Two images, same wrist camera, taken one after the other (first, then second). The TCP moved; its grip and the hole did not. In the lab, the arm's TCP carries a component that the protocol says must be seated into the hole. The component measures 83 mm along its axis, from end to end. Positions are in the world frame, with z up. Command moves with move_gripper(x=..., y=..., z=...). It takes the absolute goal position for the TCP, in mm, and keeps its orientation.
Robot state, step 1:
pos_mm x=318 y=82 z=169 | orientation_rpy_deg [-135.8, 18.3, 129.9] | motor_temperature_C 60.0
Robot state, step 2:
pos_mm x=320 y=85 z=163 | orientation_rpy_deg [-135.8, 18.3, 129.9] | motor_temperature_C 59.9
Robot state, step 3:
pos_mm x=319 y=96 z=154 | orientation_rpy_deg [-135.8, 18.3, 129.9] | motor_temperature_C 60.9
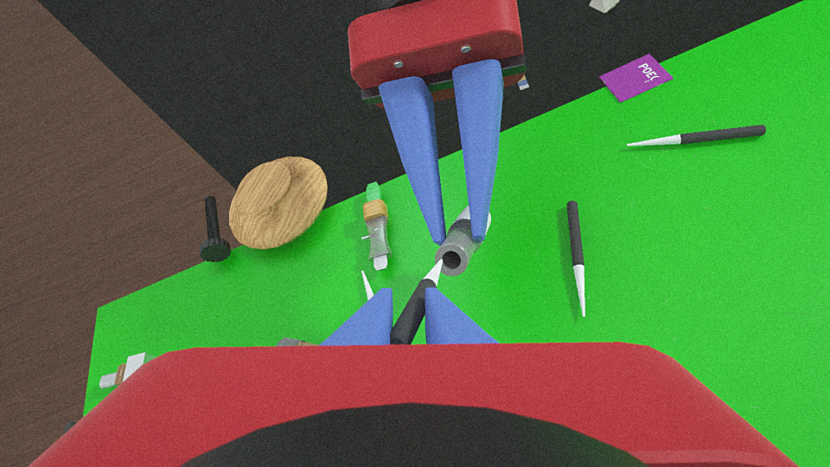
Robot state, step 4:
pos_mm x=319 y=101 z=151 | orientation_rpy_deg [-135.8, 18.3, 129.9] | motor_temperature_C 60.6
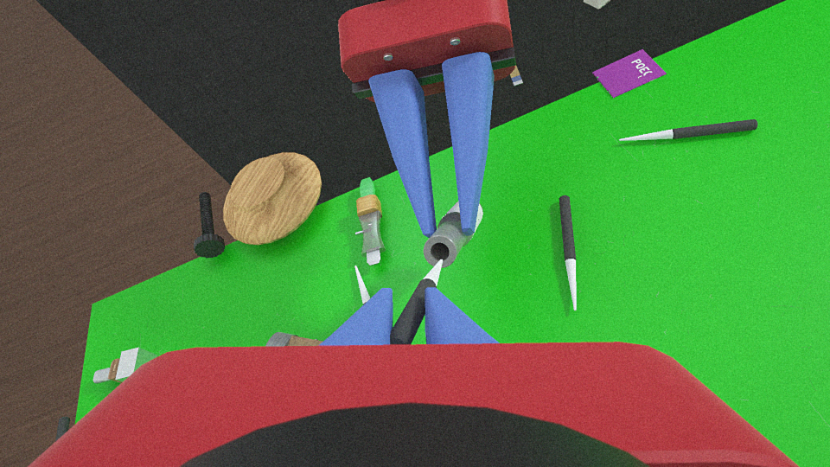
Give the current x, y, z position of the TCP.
x=319 y=101 z=151
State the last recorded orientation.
[-135.8, 18.3, 129.9]
